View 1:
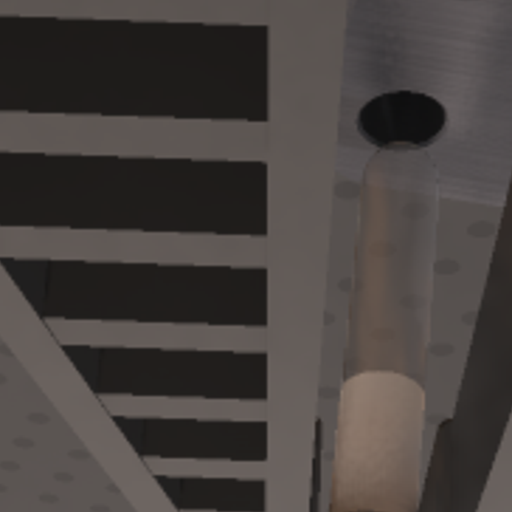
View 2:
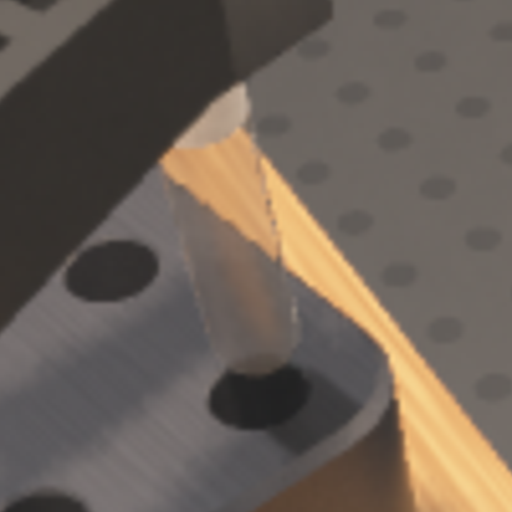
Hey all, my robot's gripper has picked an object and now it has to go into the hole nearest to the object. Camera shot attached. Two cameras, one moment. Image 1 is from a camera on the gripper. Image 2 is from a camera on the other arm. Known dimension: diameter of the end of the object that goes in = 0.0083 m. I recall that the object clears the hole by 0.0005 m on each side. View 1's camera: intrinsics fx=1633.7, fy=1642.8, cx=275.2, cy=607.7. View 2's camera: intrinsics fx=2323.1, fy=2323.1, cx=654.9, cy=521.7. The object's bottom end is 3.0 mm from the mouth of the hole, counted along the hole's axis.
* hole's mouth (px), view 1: (402, 121)
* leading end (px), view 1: (402, 152)
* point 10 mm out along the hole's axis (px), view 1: (401, 199)
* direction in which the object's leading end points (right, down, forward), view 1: [0.10, -0.89, 0.44]
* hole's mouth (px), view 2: (257, 391)
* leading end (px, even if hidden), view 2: (261, 359)
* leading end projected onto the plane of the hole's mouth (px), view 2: (266, 382)
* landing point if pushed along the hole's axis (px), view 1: (403, 129)
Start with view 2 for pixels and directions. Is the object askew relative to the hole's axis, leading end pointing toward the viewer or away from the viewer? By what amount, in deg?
away, 5.5 degrees
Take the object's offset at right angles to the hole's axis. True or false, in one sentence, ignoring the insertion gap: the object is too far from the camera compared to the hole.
True, it is too far from the camera.
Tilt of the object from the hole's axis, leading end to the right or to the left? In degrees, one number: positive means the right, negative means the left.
1.3
